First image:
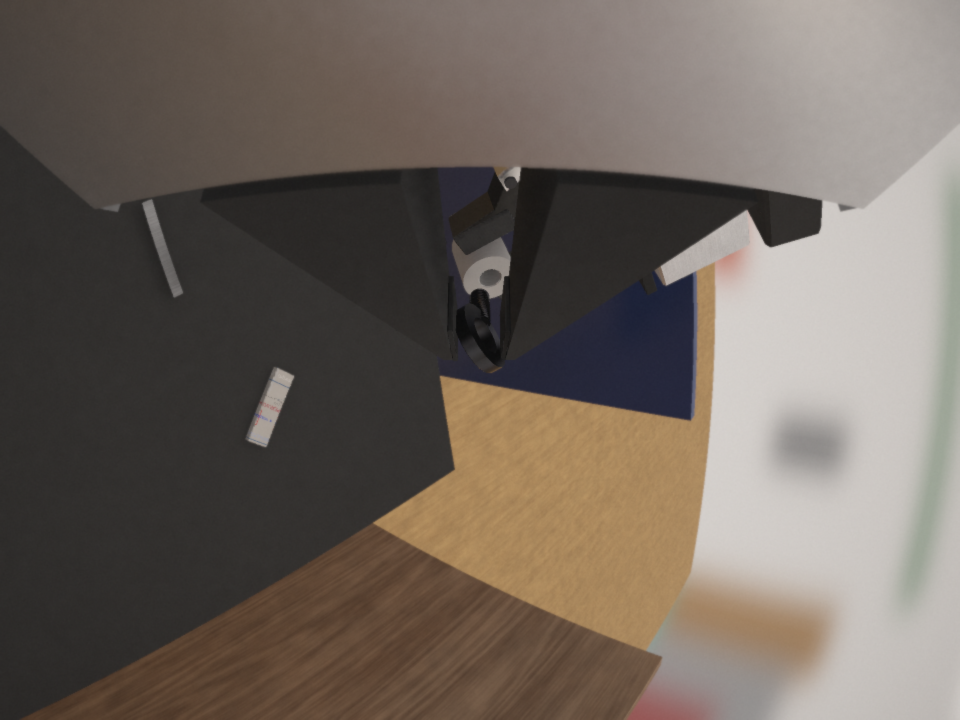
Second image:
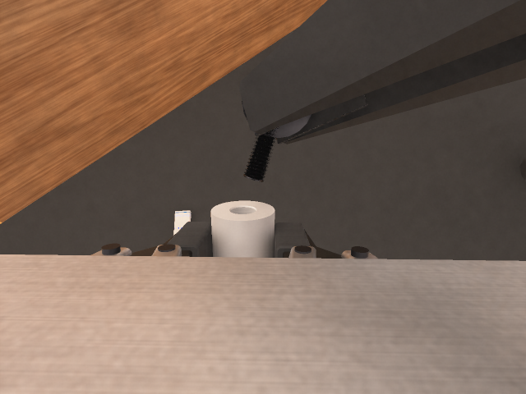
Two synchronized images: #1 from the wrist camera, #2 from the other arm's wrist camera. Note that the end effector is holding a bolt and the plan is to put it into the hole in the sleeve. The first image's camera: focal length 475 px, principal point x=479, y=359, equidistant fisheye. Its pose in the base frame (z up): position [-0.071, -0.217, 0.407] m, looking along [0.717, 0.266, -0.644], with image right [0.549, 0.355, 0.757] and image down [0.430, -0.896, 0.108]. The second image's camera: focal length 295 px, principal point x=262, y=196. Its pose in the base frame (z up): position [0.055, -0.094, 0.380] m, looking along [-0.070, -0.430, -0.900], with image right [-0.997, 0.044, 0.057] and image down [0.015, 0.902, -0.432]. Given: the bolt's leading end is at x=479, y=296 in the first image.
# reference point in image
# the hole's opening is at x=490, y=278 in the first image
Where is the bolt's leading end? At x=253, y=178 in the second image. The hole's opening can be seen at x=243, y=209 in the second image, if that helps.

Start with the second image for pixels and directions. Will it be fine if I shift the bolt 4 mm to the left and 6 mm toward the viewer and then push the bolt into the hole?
Not yet. Tilt the bolt's rear end 18° to the left and 4° toward the viewer, pivoting on its tip. Then make that move, and guide it straight in.
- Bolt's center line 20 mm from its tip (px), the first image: x=479, y=324
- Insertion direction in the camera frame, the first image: [-0.23, -0.74, 0.63]
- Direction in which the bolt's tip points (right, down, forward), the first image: [0.00, -0.61, 0.79]
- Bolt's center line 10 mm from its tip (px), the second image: x=261, y=152
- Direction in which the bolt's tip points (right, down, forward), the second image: [-0.31, 0.94, 0.17]
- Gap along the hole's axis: 10 mm
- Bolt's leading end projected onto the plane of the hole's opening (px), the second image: x=253, y=204
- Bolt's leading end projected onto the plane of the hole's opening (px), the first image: x=473, y=280
